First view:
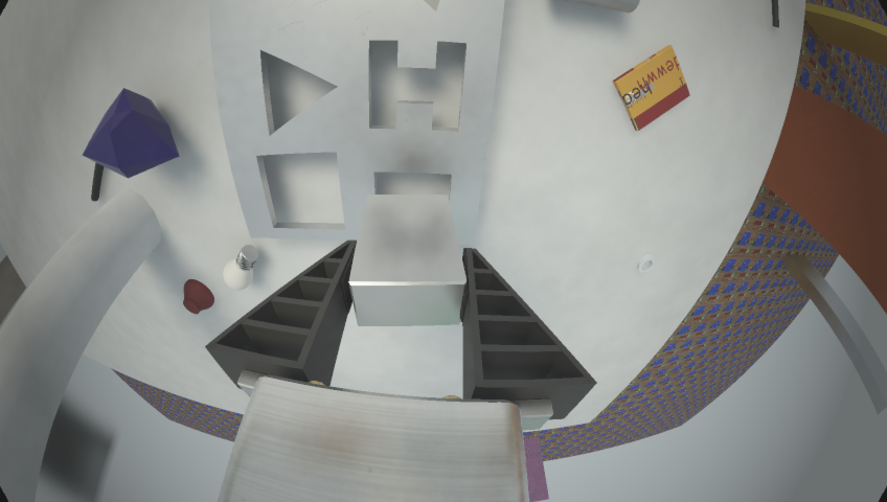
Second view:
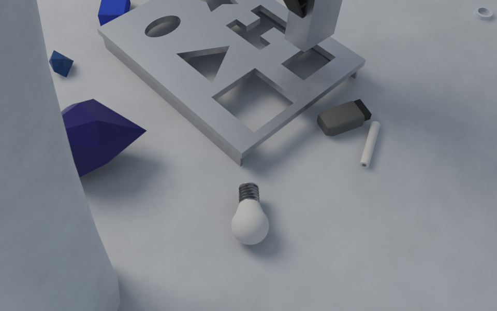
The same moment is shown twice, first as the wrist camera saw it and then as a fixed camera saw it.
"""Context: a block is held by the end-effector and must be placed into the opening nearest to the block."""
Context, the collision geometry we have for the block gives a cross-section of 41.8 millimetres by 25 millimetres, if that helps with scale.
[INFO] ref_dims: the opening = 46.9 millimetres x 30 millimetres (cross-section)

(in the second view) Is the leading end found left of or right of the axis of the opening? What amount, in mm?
Left, 3 mm
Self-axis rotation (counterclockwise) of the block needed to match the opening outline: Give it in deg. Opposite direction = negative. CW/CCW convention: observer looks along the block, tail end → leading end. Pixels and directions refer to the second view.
0
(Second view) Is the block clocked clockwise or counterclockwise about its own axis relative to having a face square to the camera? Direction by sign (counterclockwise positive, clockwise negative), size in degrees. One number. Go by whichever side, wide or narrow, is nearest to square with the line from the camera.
-34
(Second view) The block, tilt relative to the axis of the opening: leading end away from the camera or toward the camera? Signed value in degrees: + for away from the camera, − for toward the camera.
-3
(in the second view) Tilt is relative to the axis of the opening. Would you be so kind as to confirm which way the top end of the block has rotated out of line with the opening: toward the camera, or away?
Away
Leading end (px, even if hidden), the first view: (407, 214)
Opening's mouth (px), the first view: (412, 194)
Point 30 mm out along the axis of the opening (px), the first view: (409, 220)
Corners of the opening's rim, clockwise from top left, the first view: (373, 171), (451, 174), (448, 216), (376, 214)
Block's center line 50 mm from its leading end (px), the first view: (407, 278)
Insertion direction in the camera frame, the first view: [-0.03, -0.62, 0.79]
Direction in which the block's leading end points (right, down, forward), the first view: [-0.09, -0.62, 0.78]
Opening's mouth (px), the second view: (308, 60)
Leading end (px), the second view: (309, 36)
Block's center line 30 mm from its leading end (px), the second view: (314, 9)
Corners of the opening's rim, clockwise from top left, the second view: (280, 63), (313, 41), (335, 57), (303, 80)
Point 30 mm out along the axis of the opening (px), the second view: (312, 36)
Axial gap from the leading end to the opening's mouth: 28 mm
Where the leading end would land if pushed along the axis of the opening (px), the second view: (305, 59)
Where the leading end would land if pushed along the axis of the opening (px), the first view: (410, 190)
